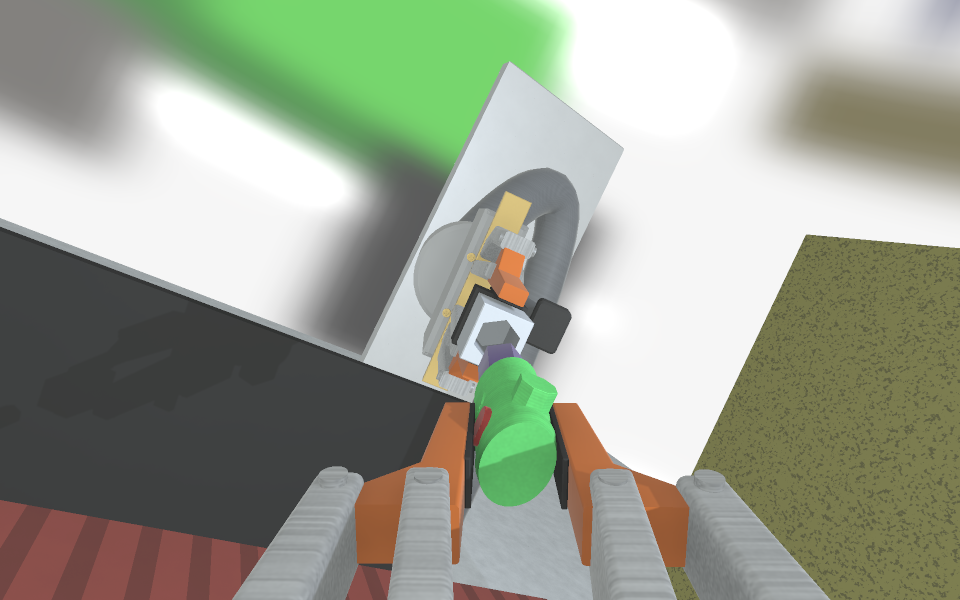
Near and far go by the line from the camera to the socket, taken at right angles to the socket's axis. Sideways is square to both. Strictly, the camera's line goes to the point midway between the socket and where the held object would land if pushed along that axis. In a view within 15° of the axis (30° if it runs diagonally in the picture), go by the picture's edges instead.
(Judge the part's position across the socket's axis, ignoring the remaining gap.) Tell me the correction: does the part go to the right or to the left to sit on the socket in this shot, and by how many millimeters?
To the right, 1.6 millimeters

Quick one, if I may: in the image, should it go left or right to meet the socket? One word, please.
right

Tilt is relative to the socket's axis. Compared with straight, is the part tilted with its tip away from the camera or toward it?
It's tilted with its tip toward the camera.

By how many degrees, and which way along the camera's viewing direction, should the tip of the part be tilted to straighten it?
2.2° away from the camera

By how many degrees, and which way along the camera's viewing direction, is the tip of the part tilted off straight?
2.2° toward the camera

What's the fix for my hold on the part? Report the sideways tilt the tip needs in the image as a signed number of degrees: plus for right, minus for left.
-4.9°

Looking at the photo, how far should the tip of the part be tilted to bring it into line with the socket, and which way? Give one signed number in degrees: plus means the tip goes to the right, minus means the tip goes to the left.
-4.9°

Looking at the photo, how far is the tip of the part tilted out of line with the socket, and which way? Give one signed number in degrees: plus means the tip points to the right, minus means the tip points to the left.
4.9°
